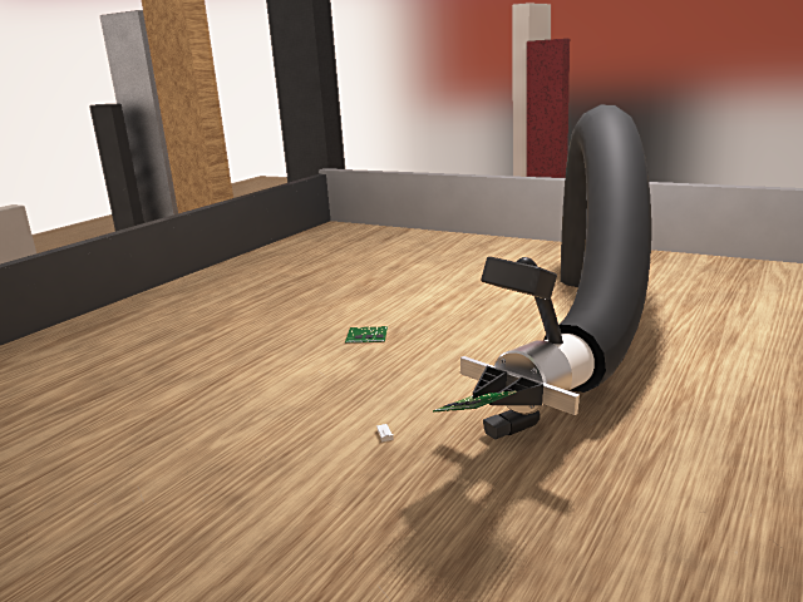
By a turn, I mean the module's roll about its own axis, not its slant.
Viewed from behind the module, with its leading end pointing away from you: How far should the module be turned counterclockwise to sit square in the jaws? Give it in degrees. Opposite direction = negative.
23
